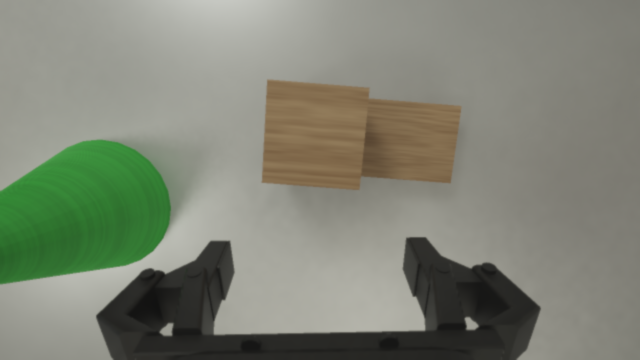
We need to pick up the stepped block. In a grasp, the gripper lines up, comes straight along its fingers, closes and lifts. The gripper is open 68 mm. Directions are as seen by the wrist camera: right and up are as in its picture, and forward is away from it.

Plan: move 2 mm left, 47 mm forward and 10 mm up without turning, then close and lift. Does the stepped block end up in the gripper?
No
